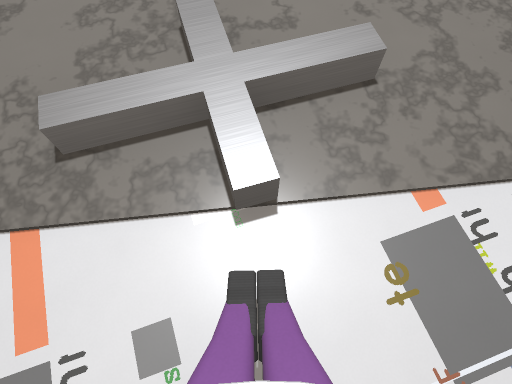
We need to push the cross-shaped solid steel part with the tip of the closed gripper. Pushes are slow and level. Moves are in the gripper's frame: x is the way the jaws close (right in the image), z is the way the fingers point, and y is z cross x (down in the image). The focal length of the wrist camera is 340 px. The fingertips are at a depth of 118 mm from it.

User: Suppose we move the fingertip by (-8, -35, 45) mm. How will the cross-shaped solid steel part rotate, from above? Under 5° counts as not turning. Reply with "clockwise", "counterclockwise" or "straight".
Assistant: straight

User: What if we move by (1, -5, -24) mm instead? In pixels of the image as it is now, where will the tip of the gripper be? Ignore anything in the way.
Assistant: (260, 328)

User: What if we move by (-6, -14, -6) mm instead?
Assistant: (237, 262)

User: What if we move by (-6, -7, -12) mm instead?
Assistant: (236, 292)
